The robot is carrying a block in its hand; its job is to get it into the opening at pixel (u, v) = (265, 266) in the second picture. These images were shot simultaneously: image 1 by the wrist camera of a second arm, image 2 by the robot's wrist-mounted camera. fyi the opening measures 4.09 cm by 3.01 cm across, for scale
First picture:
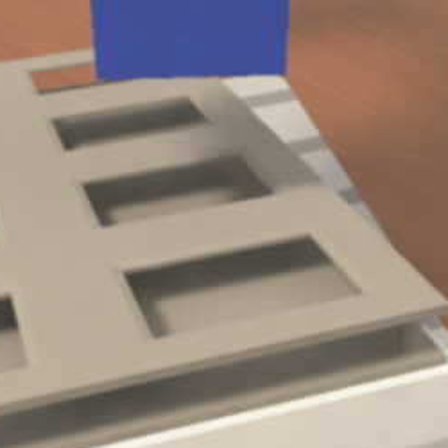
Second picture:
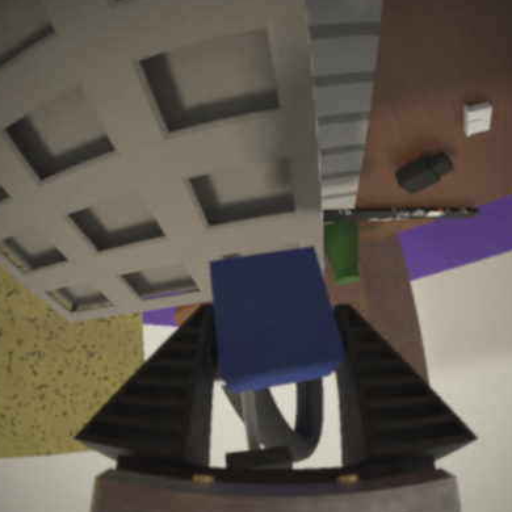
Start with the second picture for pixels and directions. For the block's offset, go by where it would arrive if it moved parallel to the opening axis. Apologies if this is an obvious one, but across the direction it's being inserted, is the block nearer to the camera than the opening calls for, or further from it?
nearer

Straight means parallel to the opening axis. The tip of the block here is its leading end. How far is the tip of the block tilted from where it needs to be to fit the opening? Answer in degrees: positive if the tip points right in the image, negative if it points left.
-5°

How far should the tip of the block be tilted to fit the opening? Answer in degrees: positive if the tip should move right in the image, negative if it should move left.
+5°

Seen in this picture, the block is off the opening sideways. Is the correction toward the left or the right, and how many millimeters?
Toward the right, 1.5 mm

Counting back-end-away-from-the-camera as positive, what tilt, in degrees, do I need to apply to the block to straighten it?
-4 degrees

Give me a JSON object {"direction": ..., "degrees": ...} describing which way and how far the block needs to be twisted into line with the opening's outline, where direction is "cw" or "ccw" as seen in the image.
{"direction": "ccw", "degrees": 9}

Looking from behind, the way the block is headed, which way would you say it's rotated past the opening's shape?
Clockwise.

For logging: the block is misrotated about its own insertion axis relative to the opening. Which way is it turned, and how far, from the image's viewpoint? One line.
clockwise 9 degrees
